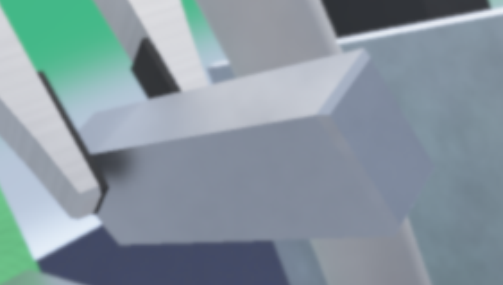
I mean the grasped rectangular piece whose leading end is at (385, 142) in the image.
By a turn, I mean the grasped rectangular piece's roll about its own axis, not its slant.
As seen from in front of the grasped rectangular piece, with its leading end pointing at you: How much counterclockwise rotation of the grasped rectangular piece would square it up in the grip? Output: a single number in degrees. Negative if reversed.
-22

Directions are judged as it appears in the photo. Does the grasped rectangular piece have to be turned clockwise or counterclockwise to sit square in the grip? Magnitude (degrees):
22 degrees clockwise
